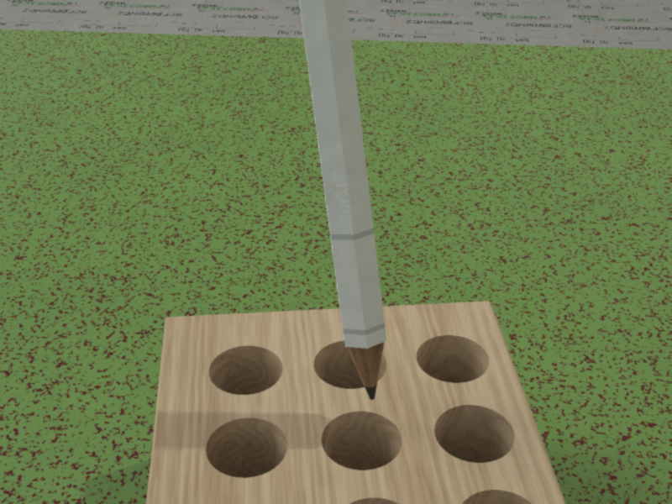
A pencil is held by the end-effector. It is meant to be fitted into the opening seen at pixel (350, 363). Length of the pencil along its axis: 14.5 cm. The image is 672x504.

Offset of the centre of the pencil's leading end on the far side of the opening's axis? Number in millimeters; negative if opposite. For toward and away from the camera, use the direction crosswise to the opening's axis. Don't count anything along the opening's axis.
-20.7

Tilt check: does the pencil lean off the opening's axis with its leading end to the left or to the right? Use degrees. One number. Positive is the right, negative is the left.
8

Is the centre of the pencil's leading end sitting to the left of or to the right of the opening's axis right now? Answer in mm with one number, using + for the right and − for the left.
5.5

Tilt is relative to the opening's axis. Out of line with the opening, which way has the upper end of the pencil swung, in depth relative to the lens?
Away from the lens

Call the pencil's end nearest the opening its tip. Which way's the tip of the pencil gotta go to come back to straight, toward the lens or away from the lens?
Away
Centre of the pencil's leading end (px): [372, 398]
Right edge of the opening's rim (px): [386, 365]
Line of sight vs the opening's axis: 49°
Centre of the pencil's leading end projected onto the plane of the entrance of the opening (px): [371, 424]
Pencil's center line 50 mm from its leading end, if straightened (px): [379, 211]
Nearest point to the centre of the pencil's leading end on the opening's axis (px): [350, 339]
